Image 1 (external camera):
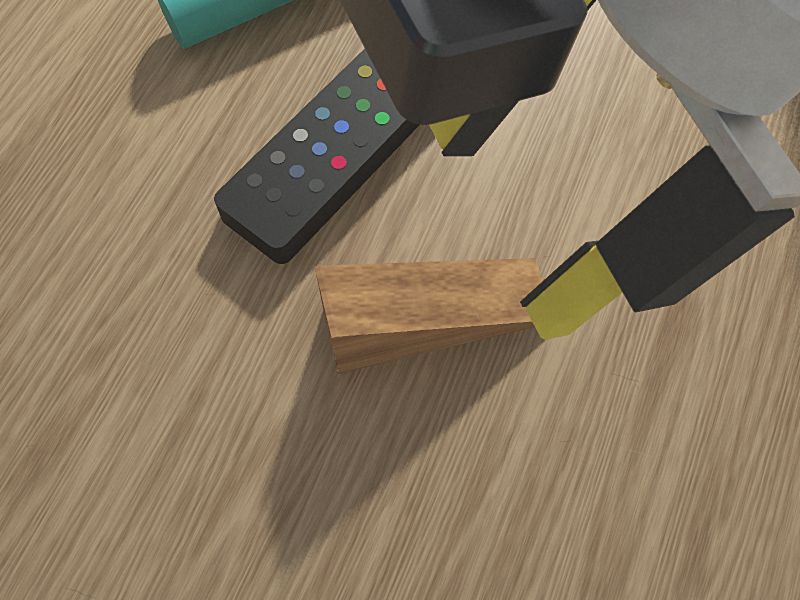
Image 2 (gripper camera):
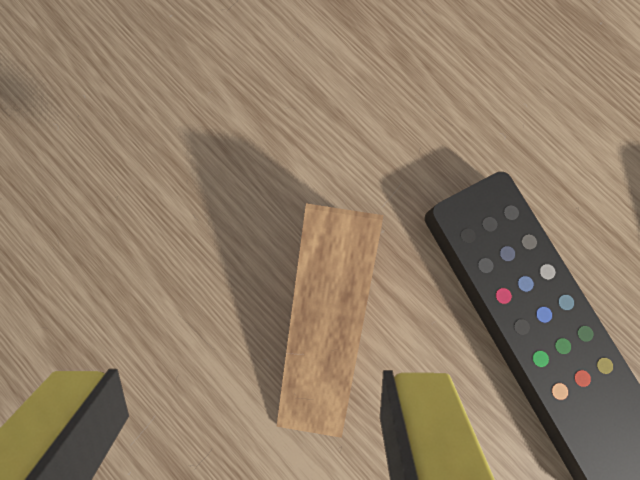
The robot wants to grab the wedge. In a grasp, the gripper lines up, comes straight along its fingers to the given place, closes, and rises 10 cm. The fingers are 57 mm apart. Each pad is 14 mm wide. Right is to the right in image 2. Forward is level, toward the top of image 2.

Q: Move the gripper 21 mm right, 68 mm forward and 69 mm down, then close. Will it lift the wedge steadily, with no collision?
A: No
